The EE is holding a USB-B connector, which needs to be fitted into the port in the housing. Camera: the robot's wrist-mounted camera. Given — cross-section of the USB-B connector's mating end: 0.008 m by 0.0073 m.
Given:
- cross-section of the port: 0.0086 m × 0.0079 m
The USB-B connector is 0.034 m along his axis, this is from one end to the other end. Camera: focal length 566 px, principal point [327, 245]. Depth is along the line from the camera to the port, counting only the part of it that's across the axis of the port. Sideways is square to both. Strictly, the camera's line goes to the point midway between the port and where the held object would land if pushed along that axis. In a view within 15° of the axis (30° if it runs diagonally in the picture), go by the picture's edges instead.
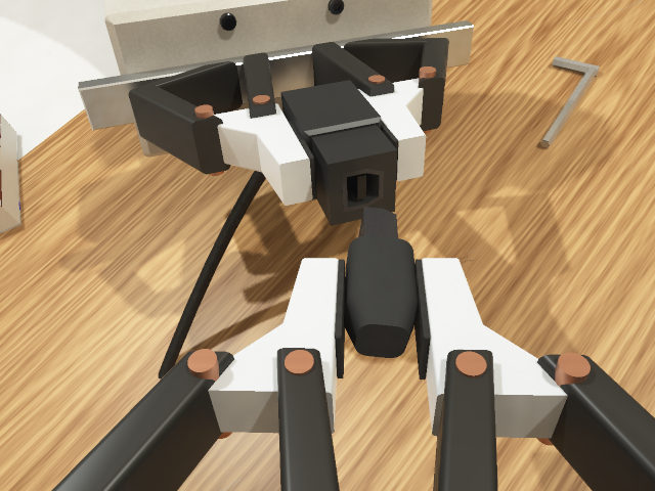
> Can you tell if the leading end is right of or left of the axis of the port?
left
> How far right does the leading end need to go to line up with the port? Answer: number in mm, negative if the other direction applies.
1.3
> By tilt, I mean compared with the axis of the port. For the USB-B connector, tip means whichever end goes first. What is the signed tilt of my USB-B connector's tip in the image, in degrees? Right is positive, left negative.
18°
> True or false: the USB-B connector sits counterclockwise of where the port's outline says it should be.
False.
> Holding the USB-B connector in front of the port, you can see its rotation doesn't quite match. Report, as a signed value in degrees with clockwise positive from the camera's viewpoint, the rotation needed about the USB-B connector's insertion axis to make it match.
-8 degrees
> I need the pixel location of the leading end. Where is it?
[377, 222]
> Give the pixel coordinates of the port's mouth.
[363, 189]
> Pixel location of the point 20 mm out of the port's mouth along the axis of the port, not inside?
[396, 239]
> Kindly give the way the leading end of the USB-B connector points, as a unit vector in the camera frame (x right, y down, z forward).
[0.05, -0.65, 0.76]
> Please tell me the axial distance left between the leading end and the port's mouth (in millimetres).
12.0 mm
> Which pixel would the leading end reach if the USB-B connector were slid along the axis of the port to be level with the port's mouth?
[359, 193]
